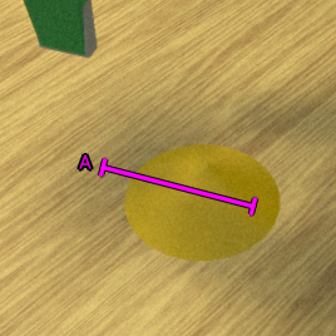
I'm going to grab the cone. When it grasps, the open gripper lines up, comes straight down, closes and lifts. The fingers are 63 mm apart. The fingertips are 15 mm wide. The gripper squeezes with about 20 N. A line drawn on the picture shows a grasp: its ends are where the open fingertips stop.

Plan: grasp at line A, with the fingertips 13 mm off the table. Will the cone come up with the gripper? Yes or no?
No
